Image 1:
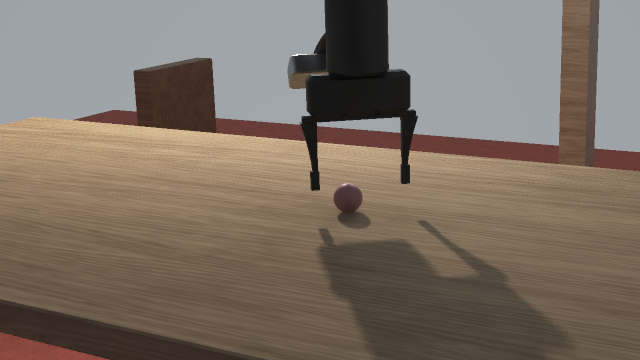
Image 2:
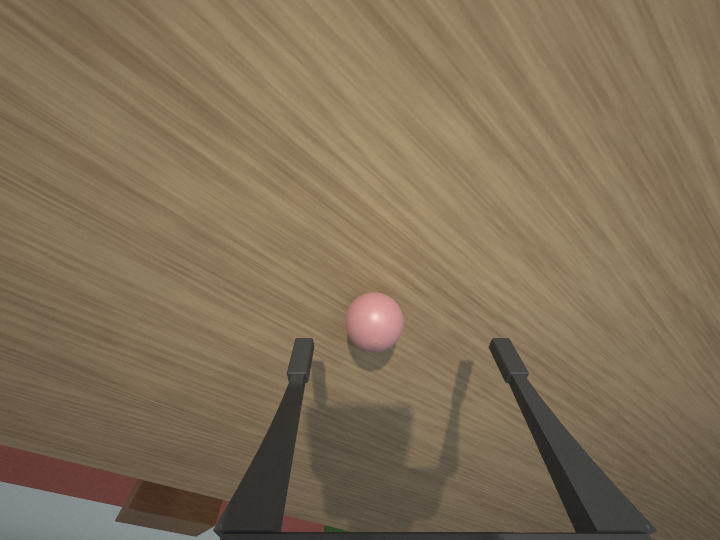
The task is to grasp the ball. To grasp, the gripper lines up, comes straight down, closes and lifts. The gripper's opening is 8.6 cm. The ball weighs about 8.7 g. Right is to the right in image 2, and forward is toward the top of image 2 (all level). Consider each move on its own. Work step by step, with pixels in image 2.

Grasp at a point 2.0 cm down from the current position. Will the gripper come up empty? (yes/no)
Open fingertips: (318, 314) and (475, 314)
Their height above the table: 0.7 cm
Way in: clear.
The fingers overlap it by 2.3 cm from their tips.
Width at the pads: 2.9 cm
Once gripped, the pads press on it head-on.
Weight: about 8.7 g
Center of mass: (374, 321), 0.2 cm horizontally from the middle of where it's gripped
The pads can hold that.
Answer: no

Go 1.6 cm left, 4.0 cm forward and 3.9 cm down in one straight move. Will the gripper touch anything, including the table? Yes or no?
Path of the gripper's tip: (401, 342) to (368, 232)
Height above the table: 2.7 cm to -1.2 cm
After 4.2 cm, a finger hits the table at (461, 266).
Answer: Yes

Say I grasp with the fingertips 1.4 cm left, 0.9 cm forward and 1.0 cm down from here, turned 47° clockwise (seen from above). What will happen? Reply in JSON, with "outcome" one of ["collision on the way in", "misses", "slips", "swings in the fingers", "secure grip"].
Open fingertips: (307, 261) and (423, 355)
Their height above the table: 1.7 cm
Way in: clear.
The fingers overlap it by 1.3 cm from their tips.
Width at the pads: 2.8 cm
Once gripped, the pads press on it about 15° from head-on.
Weight: about 8.7 g
Center of mass: (374, 321), 0.4 cm horizontally from the middle of where it's gripped
The pads can hold that.
Answer: {"outcome": "secure grip"}

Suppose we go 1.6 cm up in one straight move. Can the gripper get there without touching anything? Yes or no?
Path of the gripper's tip: (401, 342) to (406, 370)
Height above the table: 2.7 cm to 4.3 cm
Nothing is in the way.
Answer: Yes

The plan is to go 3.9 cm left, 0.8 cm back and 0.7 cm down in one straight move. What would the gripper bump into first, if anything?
Path of the gripper's tip: (401, 342) to (325, 341)
Height above the table: 2.7 cm to 2.0 cm
Nothing is in the way.
Answer: Nothing
